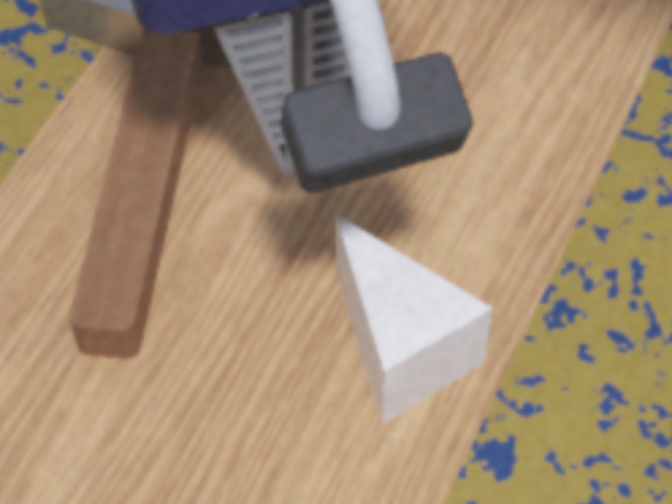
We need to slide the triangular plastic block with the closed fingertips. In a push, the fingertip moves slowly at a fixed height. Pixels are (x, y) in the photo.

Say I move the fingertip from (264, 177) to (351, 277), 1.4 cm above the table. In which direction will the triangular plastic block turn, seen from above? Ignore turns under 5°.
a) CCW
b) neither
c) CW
b
